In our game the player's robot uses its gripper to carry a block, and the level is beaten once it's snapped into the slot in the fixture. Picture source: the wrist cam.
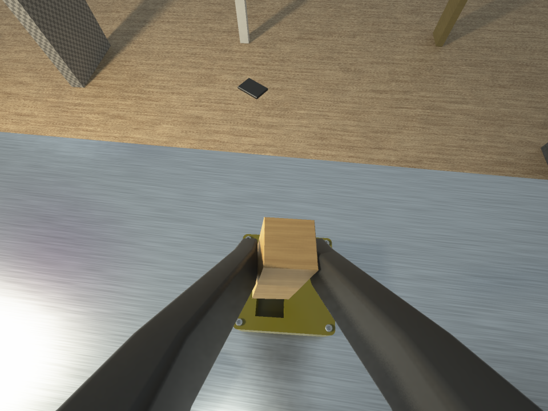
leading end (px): (270, 280)
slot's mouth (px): (270, 302)
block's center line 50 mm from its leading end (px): (284, 254)
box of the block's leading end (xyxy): [252, 262, 288, 299]
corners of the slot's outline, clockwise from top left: (257, 287), (284, 288), (283, 317), (255, 316)
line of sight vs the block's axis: 16°
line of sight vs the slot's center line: 8°
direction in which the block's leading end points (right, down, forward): [-0.14, 0.48, 0.87]
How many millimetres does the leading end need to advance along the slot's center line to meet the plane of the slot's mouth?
Can't tell exactly from nearly end-on: probably 60 to 85 mm. A side view would settle it.
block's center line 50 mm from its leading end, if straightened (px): (267, 257)
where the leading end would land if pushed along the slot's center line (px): (272, 298)
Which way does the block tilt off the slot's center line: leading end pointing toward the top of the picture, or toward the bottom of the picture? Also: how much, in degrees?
down, 2°
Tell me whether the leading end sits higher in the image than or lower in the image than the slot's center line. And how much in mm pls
higher, 3.2 mm
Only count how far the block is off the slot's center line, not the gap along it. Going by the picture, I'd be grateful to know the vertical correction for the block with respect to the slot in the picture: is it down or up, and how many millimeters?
Down, 3.2 mm
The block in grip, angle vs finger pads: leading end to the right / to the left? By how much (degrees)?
left, 8°
